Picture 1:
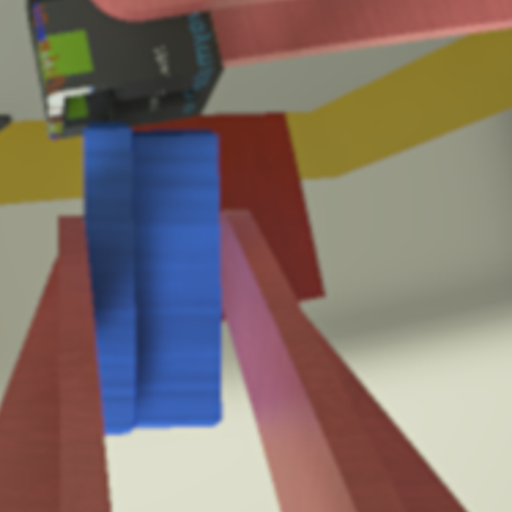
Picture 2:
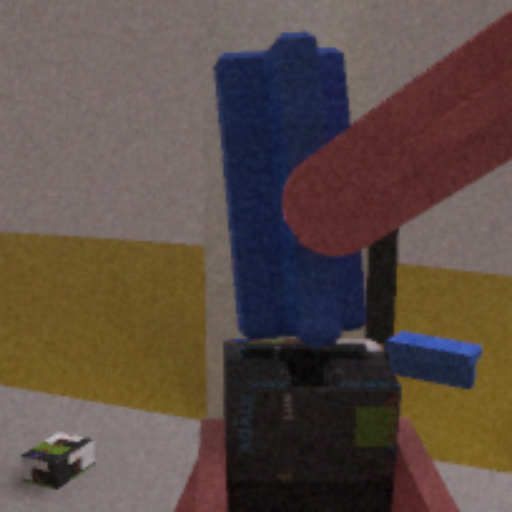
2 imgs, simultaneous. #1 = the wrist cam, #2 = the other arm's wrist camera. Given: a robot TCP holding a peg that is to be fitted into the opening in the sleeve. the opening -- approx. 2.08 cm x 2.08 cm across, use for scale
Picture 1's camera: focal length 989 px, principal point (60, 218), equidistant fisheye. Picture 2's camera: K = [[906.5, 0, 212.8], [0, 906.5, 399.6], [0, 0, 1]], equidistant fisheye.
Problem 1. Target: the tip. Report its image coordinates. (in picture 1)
(151, 132)
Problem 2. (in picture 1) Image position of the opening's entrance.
(131, 105)
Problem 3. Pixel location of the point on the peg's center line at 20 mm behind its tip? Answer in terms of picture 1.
(153, 257)
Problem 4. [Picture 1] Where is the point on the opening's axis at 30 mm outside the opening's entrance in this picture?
(168, 289)
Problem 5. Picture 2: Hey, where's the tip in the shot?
(310, 338)
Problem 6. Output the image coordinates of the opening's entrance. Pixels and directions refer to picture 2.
(307, 362)
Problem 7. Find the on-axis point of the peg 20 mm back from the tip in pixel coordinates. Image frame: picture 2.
(299, 212)
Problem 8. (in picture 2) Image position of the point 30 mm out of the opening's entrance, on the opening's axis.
(312, 178)
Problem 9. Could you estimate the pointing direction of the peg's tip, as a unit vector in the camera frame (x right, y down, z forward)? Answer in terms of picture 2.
[0.09, 0.98, 0.19]
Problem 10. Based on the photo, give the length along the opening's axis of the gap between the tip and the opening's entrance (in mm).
4.8
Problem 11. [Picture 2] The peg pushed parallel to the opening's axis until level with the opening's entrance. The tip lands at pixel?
(309, 367)
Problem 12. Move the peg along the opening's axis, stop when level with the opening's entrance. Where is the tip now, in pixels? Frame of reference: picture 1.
(145, 103)
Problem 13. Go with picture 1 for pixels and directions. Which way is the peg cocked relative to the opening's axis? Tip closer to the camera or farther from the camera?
Closer
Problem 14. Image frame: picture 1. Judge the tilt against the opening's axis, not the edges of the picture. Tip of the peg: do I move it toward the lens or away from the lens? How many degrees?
Away from the lens, 4°
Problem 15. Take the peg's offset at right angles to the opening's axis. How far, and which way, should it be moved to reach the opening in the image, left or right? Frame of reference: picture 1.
2.2 mm left
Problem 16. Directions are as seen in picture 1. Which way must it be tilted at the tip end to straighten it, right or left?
left
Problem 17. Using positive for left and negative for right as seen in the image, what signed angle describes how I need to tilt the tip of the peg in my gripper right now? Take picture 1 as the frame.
10°
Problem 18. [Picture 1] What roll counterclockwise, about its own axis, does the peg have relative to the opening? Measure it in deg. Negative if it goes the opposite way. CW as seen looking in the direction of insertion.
6
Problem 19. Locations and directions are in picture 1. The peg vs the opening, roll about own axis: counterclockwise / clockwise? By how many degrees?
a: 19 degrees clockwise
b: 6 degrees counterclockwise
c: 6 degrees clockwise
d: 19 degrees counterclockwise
b
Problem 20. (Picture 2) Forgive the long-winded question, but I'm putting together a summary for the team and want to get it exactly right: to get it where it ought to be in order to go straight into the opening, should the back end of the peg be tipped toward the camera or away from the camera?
Toward
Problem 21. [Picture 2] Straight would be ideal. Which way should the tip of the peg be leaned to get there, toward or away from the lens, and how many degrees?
Away from the lens, 9°
